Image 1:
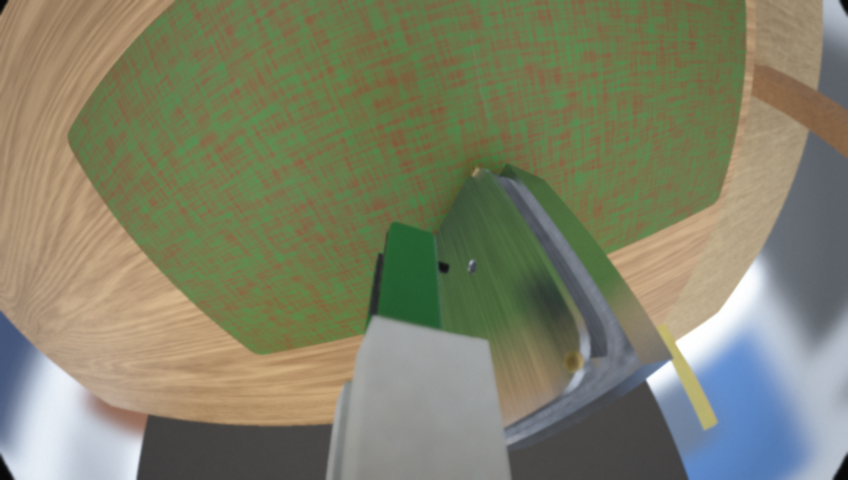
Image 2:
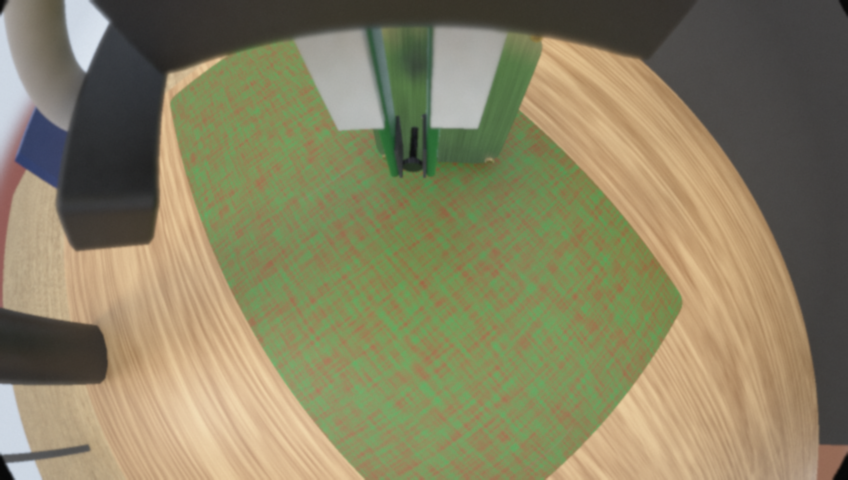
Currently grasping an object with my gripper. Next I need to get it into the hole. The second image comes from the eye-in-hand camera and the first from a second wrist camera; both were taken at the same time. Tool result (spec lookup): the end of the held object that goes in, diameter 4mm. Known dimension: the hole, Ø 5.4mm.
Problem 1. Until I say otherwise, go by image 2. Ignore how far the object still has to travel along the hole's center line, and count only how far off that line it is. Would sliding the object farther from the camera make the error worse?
No

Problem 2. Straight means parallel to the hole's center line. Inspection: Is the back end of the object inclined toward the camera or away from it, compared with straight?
The back end is inclined 3.2° away from the camera.

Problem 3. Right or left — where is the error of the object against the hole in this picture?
Left

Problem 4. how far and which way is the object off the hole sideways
6 mm left
